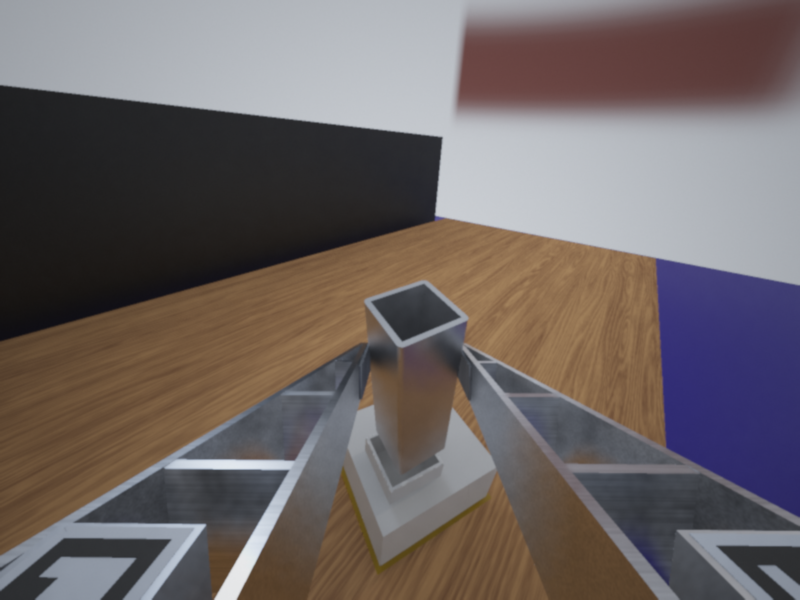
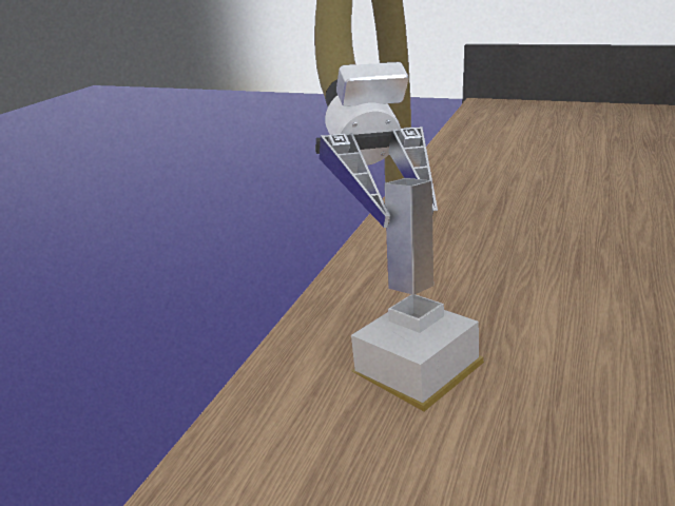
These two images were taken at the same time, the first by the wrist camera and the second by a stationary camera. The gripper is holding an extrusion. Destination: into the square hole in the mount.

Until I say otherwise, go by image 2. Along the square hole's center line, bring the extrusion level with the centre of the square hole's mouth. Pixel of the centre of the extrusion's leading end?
[412, 304]
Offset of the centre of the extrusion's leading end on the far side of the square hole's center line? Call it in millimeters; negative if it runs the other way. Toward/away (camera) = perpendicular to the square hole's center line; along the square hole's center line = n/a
2.6
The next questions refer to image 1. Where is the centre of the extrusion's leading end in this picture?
[409, 437]
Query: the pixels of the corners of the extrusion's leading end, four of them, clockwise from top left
[374, 427], [418, 404], [446, 447], [399, 476]
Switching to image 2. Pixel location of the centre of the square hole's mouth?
[415, 306]
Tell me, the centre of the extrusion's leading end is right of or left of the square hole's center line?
left
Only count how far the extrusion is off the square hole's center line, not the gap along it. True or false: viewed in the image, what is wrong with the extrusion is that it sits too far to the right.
False
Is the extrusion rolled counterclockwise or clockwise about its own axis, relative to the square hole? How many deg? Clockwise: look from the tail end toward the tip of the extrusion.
1° counterclockwise
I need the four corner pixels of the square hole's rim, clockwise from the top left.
[390, 308], [412, 294], [440, 303], [418, 318]
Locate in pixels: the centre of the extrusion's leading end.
[411, 286]
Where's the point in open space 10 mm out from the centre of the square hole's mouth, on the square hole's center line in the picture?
[415, 296]
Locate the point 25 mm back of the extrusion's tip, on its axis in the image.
[410, 260]
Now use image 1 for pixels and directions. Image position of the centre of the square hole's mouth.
[403, 450]
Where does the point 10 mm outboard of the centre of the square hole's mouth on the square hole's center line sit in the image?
[405, 440]
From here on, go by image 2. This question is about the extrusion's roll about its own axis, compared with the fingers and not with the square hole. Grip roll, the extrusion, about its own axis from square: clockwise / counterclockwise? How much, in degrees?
30° counterclockwise
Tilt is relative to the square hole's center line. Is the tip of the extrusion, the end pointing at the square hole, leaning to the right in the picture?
No
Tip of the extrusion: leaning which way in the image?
Left
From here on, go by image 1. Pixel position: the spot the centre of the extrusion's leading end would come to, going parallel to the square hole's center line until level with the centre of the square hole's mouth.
[406, 455]
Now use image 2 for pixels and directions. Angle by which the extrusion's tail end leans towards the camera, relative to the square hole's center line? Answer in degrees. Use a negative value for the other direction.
-8
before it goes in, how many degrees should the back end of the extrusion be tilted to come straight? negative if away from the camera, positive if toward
+8°
